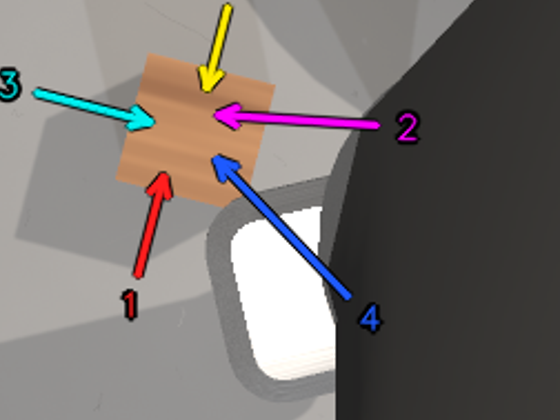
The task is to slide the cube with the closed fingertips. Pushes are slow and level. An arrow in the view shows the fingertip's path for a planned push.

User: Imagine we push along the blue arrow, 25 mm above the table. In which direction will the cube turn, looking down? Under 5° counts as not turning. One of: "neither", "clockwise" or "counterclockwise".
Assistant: clockwise
